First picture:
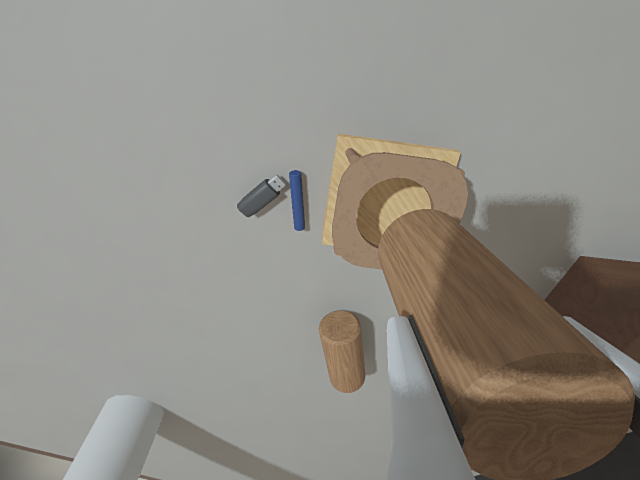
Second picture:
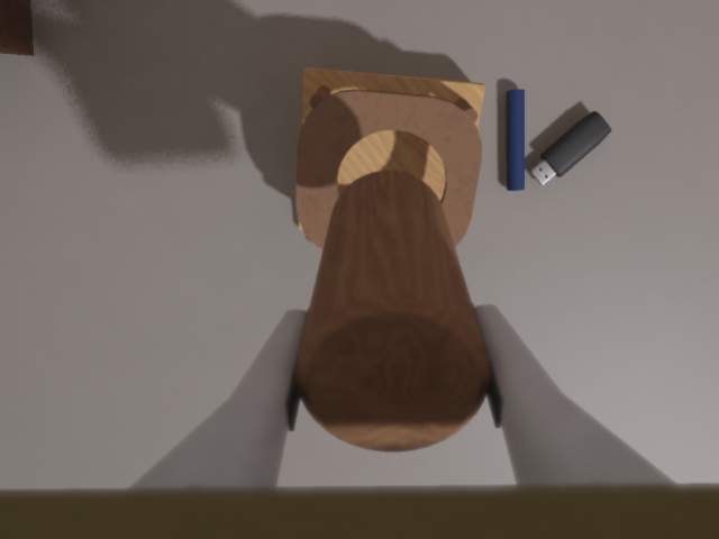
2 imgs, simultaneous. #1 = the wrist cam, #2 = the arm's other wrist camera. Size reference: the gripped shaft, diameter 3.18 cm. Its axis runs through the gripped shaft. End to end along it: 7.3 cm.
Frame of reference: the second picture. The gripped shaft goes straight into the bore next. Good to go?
Yes. It's lined up and straight, so push it straight in.
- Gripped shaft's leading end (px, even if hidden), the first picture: [419, 247]
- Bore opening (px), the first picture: [394, 216]
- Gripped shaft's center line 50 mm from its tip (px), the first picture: [480, 339]
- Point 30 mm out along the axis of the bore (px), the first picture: [411, 242]
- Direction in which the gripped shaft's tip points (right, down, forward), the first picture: [0.00, -0.41, 0.91]
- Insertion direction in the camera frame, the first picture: [0.00, -0.41, 0.91]
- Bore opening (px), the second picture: [391, 185]
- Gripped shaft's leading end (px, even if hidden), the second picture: [387, 223]
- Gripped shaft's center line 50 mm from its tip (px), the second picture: [390, 314]
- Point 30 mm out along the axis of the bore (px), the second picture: [393, 216]
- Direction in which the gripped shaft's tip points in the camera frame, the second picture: [0.03, -0.45, 0.89]
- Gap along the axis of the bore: 35.0 mm
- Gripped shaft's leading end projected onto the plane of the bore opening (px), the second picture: [386, 186]
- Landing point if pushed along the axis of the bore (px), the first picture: [398, 215]
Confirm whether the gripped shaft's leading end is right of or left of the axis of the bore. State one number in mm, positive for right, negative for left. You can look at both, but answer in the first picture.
1.6
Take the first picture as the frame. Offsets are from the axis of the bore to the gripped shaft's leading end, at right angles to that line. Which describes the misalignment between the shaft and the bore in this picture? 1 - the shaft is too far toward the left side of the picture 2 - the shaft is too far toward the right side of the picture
2
